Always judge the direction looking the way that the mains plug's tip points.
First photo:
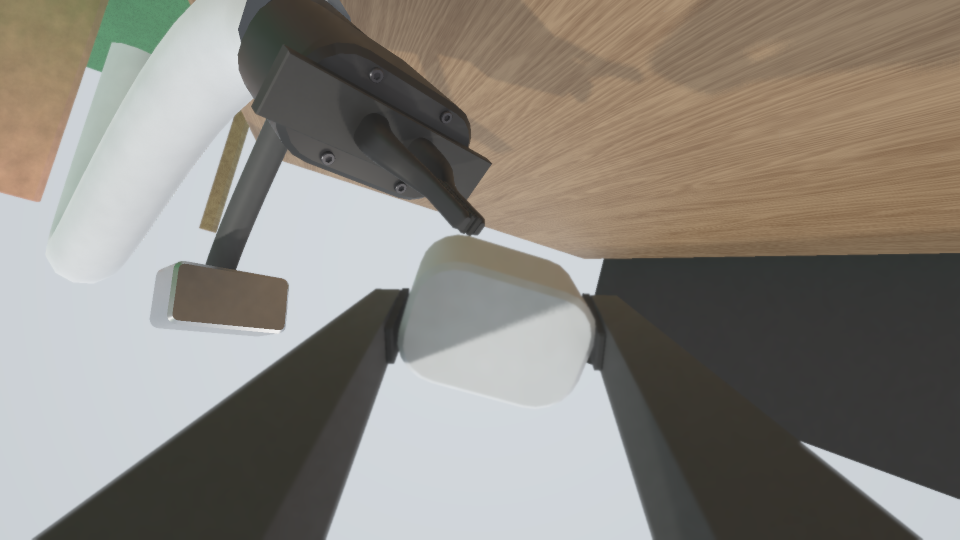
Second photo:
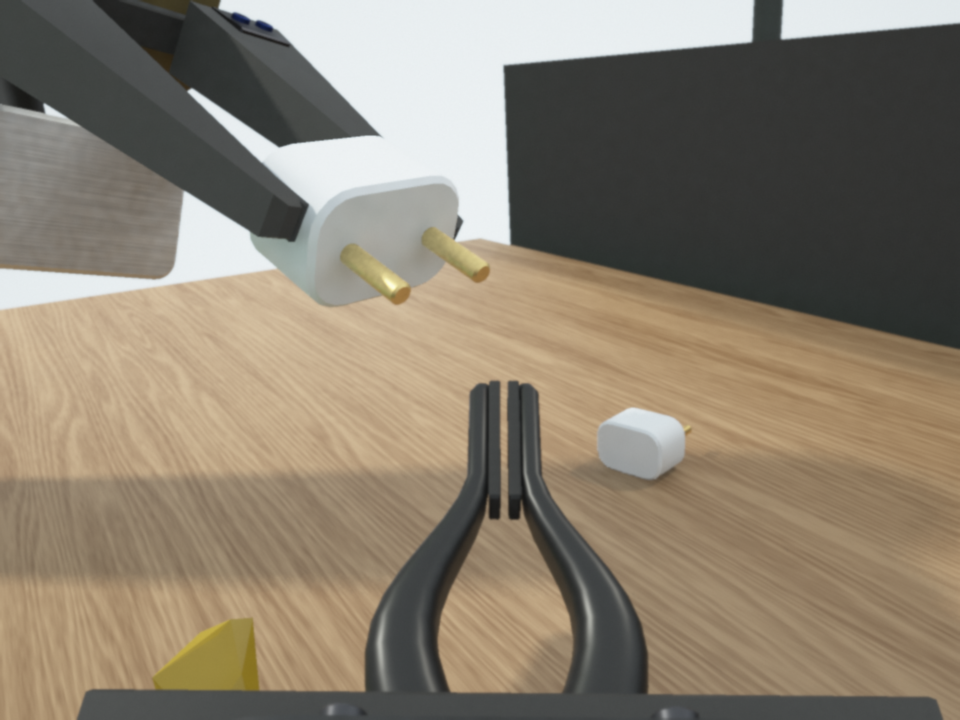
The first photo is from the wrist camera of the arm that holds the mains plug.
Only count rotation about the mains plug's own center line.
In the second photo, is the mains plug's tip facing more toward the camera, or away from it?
Toward

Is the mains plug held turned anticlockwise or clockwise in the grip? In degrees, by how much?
Clockwise, 16°

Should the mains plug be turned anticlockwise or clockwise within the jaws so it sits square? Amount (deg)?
Anticlockwise, 16°
